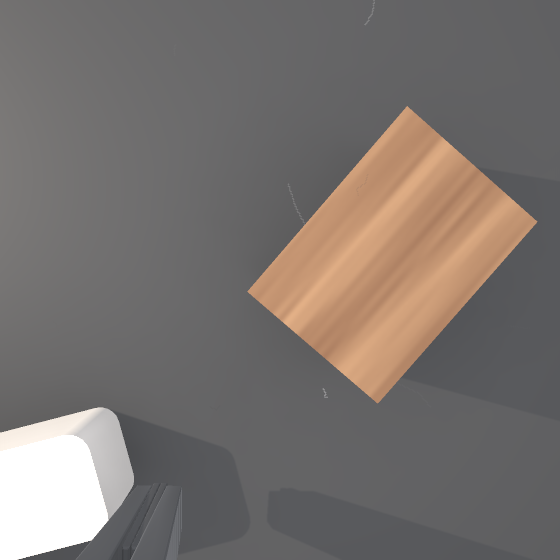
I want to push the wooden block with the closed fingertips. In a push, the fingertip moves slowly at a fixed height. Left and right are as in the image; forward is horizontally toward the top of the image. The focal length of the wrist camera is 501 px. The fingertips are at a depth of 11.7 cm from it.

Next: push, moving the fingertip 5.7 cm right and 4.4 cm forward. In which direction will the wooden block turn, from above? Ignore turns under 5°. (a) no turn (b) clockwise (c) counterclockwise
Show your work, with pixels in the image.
The push goes from (161, 503) to (405, 315).
In the image, it goes mostly right.
The center of mass is at (373, 257).
The push's line passes below the center of mass.
Pushing right, below the center of mass, turns it counterclockwise.
Answer: c

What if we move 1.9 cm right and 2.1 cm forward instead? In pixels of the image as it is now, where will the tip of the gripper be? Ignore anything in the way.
(241, 414)
